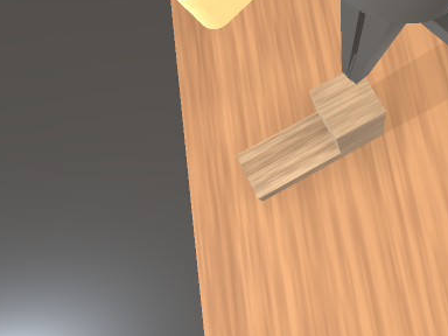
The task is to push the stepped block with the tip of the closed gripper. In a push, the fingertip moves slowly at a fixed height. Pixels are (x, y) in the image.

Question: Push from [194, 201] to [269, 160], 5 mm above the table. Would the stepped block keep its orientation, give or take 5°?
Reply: Yes
